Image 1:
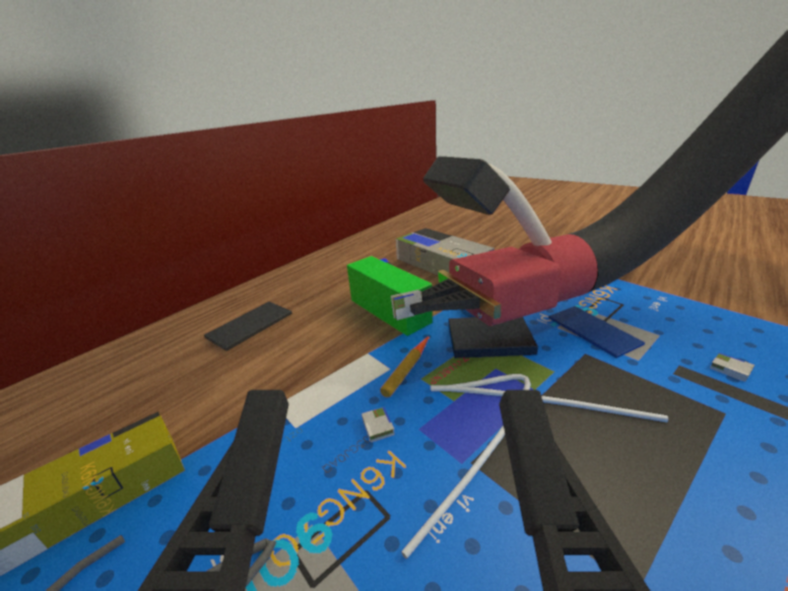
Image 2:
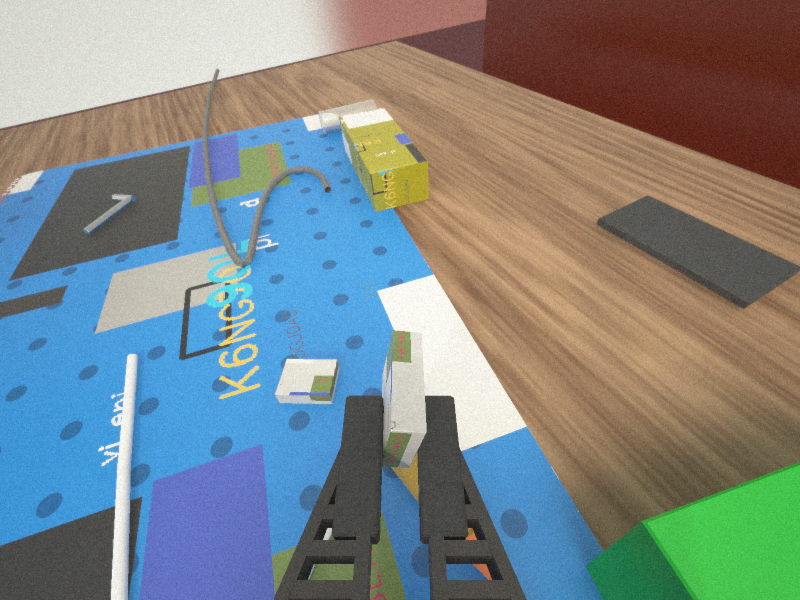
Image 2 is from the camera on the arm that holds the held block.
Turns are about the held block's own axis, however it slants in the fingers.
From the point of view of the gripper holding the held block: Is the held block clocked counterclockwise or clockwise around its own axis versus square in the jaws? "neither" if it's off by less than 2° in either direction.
clockwise

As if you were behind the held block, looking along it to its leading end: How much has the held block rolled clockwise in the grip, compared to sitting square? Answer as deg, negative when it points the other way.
9

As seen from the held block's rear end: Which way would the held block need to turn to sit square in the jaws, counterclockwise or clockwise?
counterclockwise

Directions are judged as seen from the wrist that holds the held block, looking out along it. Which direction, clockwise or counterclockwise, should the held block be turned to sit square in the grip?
counterclockwise
